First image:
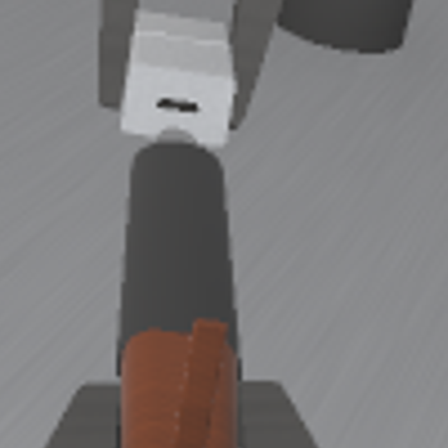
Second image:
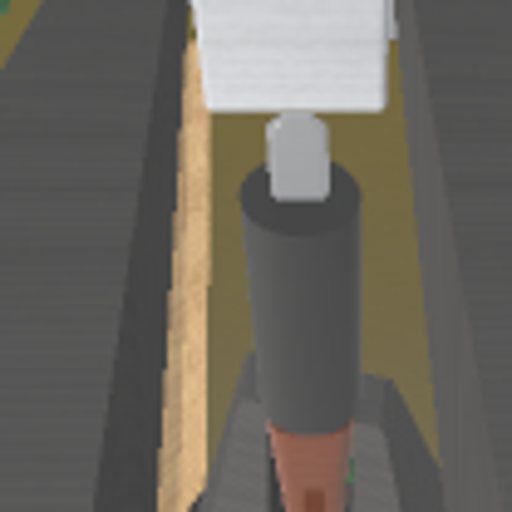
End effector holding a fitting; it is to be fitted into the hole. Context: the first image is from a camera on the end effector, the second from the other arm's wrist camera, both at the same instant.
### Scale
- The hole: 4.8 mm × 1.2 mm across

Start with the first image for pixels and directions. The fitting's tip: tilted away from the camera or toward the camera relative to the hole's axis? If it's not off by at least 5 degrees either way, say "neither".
neither

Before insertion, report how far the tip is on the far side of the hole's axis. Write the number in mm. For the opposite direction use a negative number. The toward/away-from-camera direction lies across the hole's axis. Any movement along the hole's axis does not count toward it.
0

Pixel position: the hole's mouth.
(178, 105)

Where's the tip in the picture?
(177, 129)

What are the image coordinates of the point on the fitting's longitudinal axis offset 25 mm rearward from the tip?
(177, 226)

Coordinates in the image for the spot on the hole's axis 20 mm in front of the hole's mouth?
(178, 171)

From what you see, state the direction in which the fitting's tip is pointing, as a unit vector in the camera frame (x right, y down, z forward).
[0.00, -0.28, 0.96]

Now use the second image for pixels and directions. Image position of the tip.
(296, 115)

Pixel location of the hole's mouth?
(295, 52)

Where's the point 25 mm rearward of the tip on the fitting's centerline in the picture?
(304, 274)

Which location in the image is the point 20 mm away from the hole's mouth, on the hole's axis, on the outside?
(301, 198)

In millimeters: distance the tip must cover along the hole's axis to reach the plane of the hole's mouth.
8 mm

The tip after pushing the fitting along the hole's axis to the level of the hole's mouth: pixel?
(293, 52)

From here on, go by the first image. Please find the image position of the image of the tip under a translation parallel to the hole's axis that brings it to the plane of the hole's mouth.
(177, 105)
